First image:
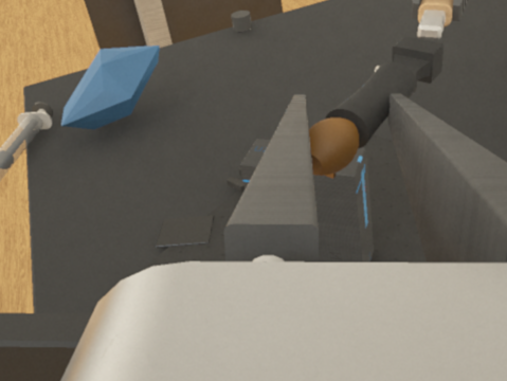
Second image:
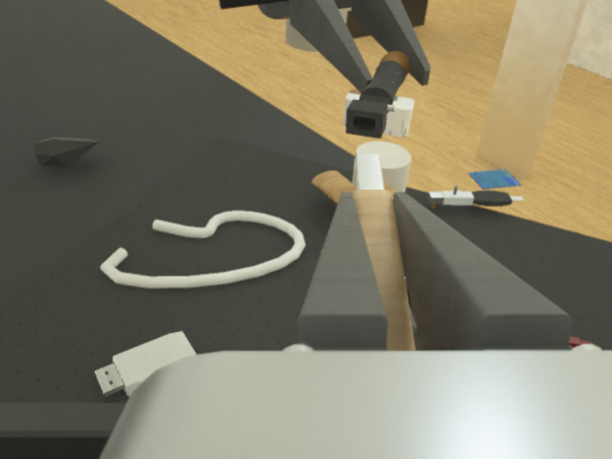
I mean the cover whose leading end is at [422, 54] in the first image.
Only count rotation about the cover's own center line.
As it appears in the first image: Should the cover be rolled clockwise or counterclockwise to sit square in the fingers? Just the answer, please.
Clockwise
